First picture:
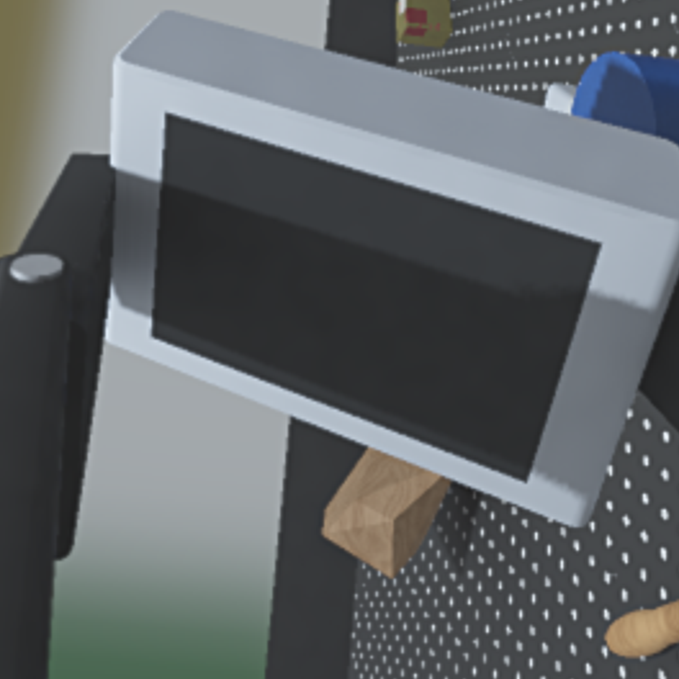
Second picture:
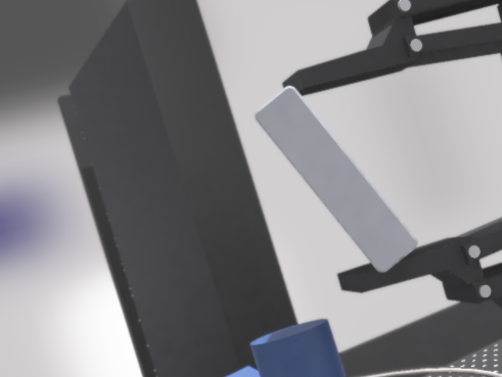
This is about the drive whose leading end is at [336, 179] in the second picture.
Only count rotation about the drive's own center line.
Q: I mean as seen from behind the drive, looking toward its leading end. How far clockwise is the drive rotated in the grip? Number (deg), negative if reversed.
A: 23

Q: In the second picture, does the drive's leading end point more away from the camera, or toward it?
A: toward

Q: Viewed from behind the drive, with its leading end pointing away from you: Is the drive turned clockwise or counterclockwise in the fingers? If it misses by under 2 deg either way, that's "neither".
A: clockwise
